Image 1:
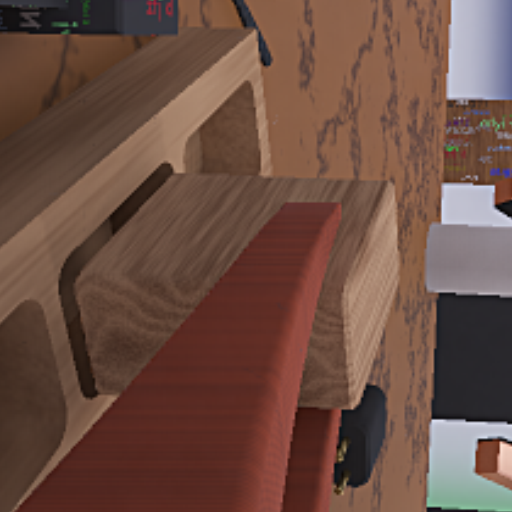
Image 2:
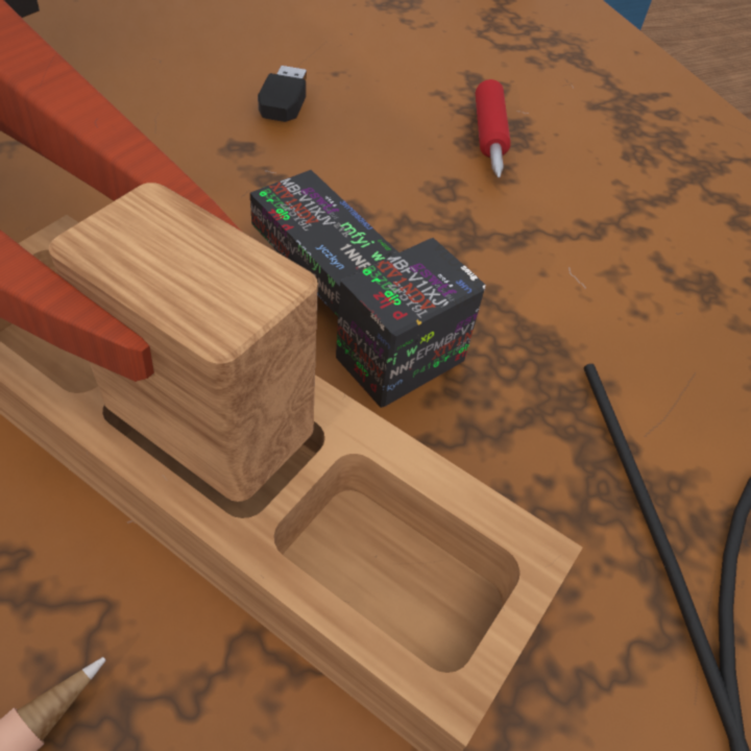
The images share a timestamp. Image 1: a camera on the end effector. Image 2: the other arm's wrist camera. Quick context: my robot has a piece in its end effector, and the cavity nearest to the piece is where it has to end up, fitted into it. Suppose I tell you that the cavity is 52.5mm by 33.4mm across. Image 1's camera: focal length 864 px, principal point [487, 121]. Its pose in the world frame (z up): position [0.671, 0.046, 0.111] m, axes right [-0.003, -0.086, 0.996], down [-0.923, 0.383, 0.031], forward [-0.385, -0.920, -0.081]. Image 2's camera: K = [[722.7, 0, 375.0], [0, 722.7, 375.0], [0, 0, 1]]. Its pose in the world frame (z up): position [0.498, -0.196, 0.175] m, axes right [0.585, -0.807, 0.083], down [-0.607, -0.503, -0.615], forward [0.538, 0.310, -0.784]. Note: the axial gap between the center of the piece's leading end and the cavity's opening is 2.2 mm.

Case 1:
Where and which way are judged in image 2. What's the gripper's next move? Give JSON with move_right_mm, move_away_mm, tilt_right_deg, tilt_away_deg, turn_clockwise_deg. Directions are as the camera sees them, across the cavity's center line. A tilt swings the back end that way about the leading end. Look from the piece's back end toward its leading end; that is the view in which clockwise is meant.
{"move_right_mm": 0.9, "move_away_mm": -1.1, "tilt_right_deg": 0, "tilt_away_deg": 0, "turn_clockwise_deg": 0}
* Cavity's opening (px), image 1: [132, 270]
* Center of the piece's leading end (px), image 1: [139, 274]
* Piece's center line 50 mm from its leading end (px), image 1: [362, 285]
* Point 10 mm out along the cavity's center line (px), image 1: [176, 272]
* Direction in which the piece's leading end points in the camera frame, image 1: [-1.00, -0.03, 0.08]
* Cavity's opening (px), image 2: [213, 423]
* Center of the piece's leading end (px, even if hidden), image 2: [209, 415]
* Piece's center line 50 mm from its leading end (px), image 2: [184, 273]
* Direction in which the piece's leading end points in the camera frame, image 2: [-0.08, 0.62, 0.78]
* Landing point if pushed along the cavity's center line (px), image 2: [209, 420]
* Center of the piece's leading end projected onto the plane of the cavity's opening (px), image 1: [129, 274]
